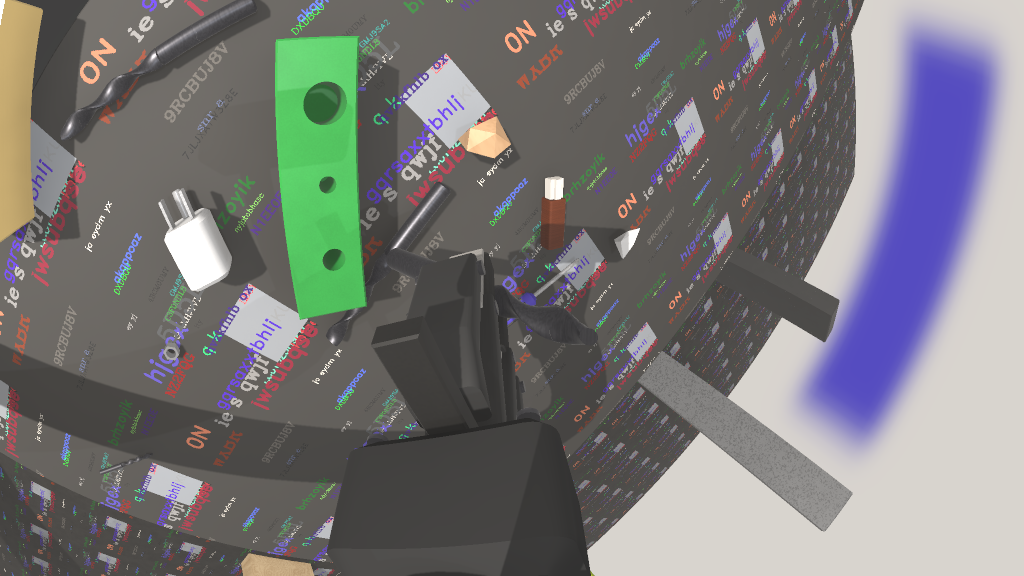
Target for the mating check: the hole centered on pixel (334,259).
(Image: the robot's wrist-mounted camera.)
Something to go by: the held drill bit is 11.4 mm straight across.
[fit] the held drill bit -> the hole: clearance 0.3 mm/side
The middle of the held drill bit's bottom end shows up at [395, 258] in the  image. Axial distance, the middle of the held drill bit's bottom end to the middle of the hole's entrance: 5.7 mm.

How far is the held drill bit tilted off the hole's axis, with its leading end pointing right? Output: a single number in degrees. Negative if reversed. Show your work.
Leading end at [395, 258]
50 mm back along its center line: [449, 280]
If it were straight, that would be at [429, 301]
The difference has a component of 22.6 px right
At about 2.25 px/mm, that's 22.6 / 2.25 = 10.0 mm
Its back end leans asin(10.0 / 50) = 12° that way, so its leading end points left
So: -12
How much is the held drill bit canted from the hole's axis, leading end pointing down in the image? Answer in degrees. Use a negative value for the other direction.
+8
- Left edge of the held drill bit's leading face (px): [387, 260]
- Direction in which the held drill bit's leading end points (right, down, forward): [-0.66, -0.25, 0.70]
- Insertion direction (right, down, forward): [-0.51, -0.43, 0.75]
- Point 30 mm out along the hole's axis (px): [344, 284]
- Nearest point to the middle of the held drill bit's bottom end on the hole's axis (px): [335, 263]
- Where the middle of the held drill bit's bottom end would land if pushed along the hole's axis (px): [392, 254]
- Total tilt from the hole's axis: 14 degrees
